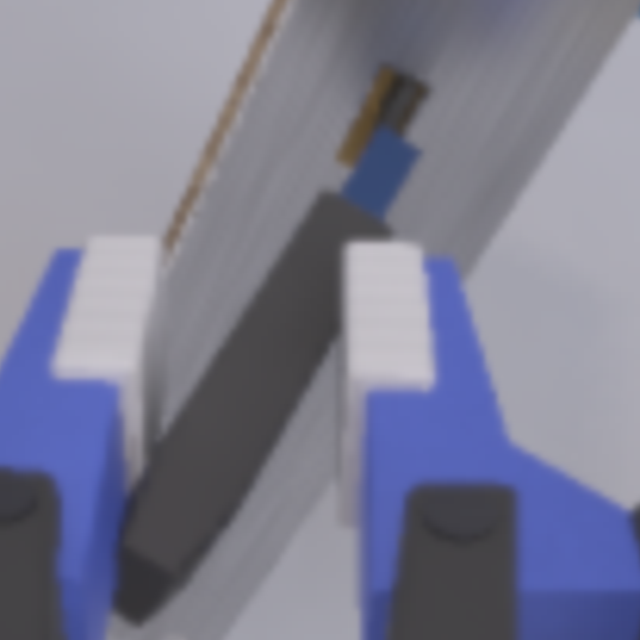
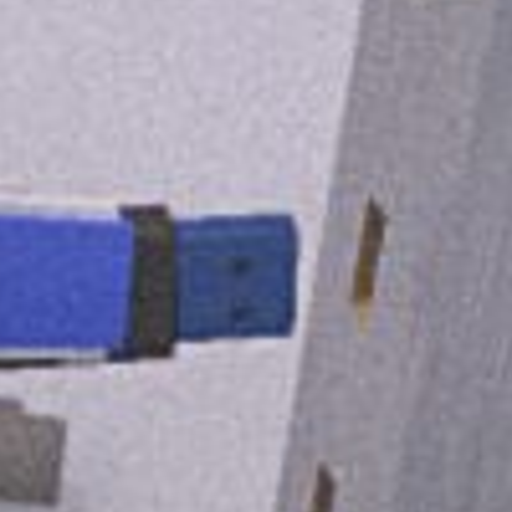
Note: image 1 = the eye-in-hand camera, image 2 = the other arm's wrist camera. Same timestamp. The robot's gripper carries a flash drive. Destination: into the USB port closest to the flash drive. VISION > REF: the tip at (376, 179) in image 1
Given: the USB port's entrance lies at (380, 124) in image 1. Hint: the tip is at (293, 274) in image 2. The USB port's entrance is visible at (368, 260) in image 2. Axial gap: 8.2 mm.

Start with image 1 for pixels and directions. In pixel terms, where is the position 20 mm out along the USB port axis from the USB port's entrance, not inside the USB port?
(346, 244)
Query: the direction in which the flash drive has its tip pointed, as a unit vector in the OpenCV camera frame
[0.40, -0.60, 0.70]
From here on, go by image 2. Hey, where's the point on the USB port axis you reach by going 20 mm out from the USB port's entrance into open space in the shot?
(177, 267)
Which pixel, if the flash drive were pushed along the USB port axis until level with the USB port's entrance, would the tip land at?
(371, 271)
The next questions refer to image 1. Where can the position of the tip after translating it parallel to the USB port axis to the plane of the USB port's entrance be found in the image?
(388, 133)
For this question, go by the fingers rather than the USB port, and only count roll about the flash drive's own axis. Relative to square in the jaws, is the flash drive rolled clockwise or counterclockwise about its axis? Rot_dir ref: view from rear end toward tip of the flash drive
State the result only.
clockwise
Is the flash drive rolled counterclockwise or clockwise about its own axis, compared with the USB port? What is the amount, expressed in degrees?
clockwise, 1°
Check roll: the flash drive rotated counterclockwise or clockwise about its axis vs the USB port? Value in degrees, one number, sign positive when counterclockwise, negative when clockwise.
-1
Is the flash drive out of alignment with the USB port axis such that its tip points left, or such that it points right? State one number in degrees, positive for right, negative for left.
+10
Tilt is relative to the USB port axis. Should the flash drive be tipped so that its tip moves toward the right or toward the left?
Its tip should move toward the left.
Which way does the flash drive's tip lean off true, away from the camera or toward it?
Toward
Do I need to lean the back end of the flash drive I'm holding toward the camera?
Yes.
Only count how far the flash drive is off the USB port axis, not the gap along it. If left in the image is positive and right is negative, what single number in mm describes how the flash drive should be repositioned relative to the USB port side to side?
+1 mm
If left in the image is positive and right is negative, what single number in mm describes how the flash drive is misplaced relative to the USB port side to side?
-1 mm
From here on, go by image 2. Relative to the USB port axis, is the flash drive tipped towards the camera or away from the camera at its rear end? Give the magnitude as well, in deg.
away, 11°
